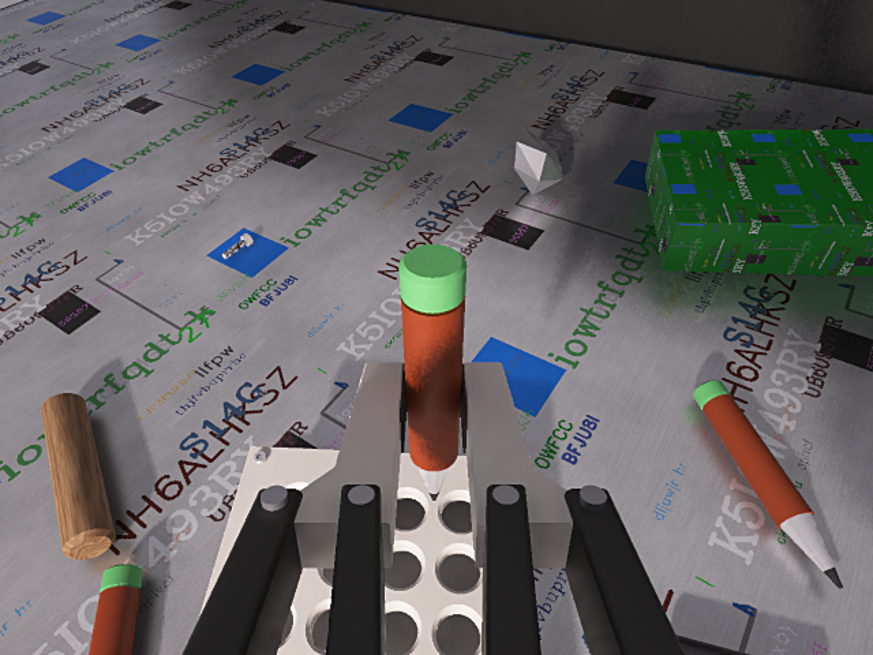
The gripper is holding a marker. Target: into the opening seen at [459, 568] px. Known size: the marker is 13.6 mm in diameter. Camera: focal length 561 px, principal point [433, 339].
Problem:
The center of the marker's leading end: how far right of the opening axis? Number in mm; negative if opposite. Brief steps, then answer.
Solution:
Leading end at [434, 499], opening at [459, 568]
Gap along the axis ≈ 29.4 mm
Pushed straight in, it lands at [434, 536]
Its miss has a component of 27.1 px left
Scale that way ≈ 2.95 px/mm
Offset = 27.1 / 2.95 = 9.2 mm
Answer: -9.2
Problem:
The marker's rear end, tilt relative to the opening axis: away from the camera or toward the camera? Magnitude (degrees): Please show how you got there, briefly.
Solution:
If it were straight, the marker would be seen about 25° from end-on
It's seen about 31° from end-on
Its rear end leans 31 - 25 = 6° away from the camera, so its leading end points toward the camera
Answer: Away, 6°
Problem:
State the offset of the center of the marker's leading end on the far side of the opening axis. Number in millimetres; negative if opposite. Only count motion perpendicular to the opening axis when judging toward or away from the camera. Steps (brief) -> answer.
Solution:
Leading end at [434, 499], opening at [459, 568]
Gap along the axis ≈ 29.4 mm
Pushed straight in, it lands at [434, 536]
Its miss has a component of 29.7 px away from the camera
Scale that way ≈ 2.95 px/mm
Offset = 29.7 / 2.95 = 10.1 mm
Answer: 10.1
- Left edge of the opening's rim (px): [438, 566]
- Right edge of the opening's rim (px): [481, 569]
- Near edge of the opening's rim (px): [459, 590]
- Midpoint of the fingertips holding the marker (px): [433, 382]
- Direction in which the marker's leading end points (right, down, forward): [0.00, 0.73, 0.69]
